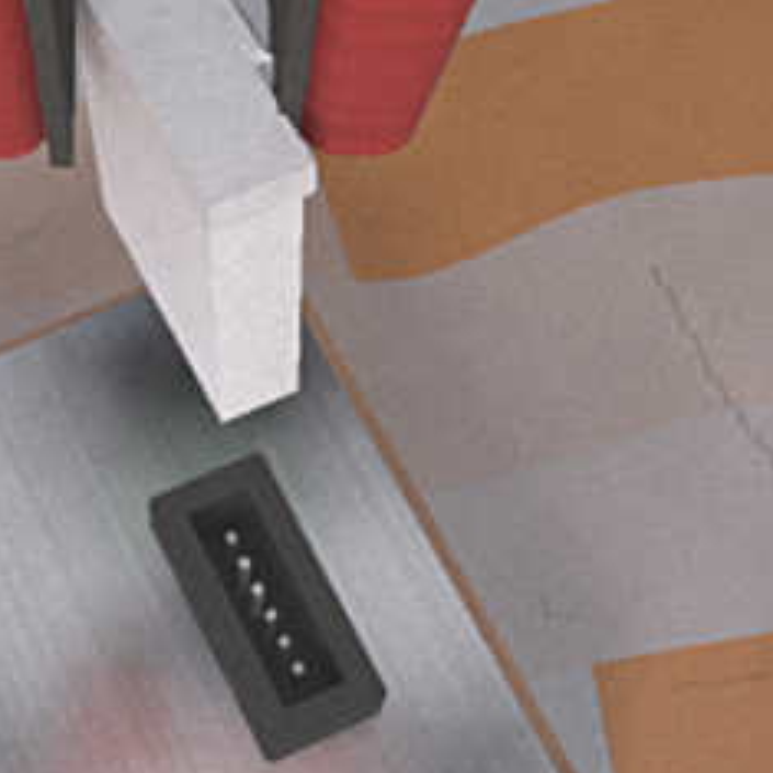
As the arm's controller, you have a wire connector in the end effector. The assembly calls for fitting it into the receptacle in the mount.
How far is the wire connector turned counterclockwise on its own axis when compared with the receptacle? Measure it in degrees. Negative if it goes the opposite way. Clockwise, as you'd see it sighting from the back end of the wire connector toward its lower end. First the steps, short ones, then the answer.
Across its lower end, its midline runs from (161, 313) to (234, 283)
Matched to the receptacle, that would run from (161, 313) to (234, 282)
So it's rolled about 0°
Final answer: 0

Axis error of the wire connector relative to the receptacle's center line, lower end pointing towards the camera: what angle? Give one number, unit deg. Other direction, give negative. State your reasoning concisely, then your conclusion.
Lower end at (198, 298)
20 mm back along its center line: (176, 52)
If it were straight, that would be at (192, 83)
The difference has a component of 31.7 px farther from the camera
At about 16.99 px/mm, that's 31.7 / 16.99 = 1.9 mm
Its back end leans asin(1.9 / 20) = 5° that way, so its lower end points closer to the camera
Final answer: 5

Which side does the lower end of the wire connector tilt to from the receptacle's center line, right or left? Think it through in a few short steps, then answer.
Lower end at (198, 298)
20 mm back along its center line: (176, 52)
If it were straight, that would be at (192, 83)
The difference has a component of 16.5 px left
At about 20.34 px/mm, that's 16.5 / 20.34 = 0.8 mm
Its back end leans asin(0.8 / 20) = 2° that way, so its lower end points right
Final answer: right

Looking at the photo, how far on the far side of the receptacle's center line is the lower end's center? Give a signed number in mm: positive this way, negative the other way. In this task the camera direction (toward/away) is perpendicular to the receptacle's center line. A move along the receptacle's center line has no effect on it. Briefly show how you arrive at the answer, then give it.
Lower end at (198, 298), receptacle at (265, 595)
Gap along the axis ≈ 29.6 mm
Pushed straight in, it lands at (203, 485)
Its miss has a component of 109.1 px farther from the camera
Scale that way ≈ 11.41 px/mm
Offset = 109.1 / 11.41 = 9.6 mm
Final answer: 9.6

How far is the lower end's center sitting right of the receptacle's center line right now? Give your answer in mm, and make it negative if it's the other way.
-5.3

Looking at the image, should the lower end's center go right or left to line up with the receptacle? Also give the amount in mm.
right, 5.3 mm
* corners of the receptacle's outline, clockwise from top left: (186, 513), (245, 487), (346, 681), (285, 710)
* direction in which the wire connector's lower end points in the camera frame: [0.07, 0.39, 0.92]
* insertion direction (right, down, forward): [0.03, 0.30, 0.95]
